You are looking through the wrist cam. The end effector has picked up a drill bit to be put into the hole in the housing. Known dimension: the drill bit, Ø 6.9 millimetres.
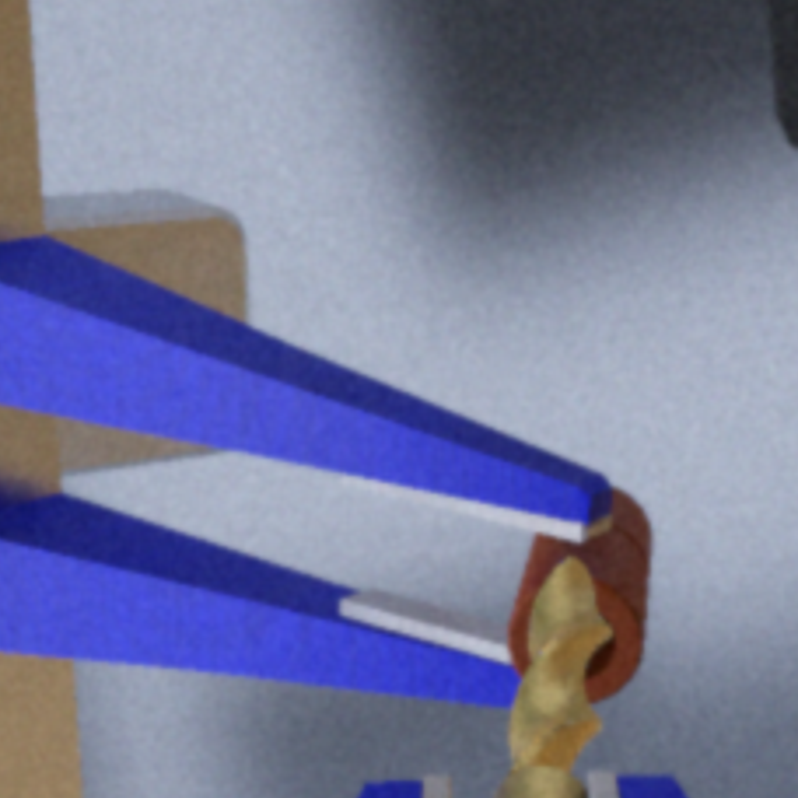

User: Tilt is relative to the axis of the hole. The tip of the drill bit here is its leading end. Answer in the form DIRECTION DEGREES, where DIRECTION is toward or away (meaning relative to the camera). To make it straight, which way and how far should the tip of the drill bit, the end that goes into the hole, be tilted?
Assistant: away 4
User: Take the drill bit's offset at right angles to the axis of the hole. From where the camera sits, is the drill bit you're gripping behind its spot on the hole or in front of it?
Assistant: In front
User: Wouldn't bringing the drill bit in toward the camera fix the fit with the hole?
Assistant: No
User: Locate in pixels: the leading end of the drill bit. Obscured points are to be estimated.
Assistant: (576, 594)
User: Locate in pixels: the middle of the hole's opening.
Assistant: (575, 643)
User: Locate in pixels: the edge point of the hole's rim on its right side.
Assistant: (615, 650)
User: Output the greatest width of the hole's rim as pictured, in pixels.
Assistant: 81
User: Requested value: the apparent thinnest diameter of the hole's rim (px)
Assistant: 76
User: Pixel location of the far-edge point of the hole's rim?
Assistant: (568, 680)
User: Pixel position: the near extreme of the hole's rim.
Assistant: (582, 605)
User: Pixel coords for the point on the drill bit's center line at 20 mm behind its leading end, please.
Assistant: (560, 695)
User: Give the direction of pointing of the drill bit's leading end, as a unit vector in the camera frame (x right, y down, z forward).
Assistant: [0.07, -0.44, 0.89]
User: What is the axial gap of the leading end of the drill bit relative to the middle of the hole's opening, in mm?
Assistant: 13
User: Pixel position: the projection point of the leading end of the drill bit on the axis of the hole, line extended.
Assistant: (565, 693)
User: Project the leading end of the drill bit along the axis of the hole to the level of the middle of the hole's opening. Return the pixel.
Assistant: (585, 549)
